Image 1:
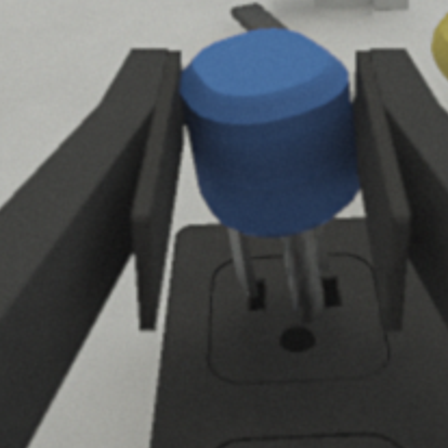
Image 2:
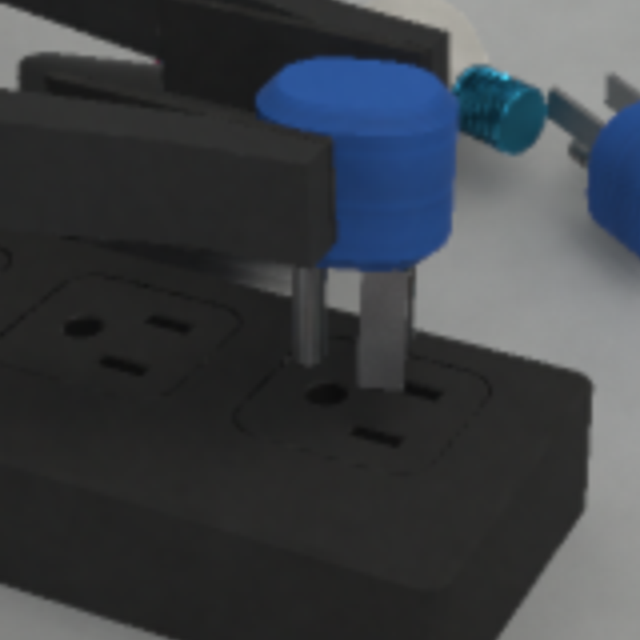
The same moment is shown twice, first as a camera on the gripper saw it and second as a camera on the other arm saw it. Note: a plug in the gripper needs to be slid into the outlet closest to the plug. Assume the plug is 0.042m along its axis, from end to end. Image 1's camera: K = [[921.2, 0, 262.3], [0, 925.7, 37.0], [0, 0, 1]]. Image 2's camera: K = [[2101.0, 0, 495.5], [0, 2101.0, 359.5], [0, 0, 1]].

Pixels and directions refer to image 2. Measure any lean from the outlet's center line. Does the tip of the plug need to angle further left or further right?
Further right
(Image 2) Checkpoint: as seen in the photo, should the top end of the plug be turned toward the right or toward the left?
left
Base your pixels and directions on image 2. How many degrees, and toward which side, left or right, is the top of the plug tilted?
2 degrees, right
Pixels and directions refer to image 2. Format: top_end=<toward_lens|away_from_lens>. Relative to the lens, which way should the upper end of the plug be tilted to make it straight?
top_end=toward_lens
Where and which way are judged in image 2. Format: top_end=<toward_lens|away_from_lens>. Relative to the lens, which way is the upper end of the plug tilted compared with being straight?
top_end=away_from_lens
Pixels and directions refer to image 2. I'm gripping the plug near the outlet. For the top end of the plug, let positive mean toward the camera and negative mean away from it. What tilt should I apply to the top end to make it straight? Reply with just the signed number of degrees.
5
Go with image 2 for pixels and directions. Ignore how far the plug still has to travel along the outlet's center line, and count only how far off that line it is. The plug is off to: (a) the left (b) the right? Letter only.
a
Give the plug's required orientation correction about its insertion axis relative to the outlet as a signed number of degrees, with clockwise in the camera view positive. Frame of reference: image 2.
20°
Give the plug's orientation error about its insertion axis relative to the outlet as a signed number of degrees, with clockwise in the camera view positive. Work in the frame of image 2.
-20°
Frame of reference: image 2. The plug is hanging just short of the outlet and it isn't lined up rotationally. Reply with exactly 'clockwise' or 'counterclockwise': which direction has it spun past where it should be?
counterclockwise
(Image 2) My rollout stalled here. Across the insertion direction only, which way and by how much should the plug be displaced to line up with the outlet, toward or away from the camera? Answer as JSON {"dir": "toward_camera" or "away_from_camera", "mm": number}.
{"dir": "toward_camera", "mm": 1}
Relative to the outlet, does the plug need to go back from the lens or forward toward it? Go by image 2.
Forward toward the lens, 1 mm.
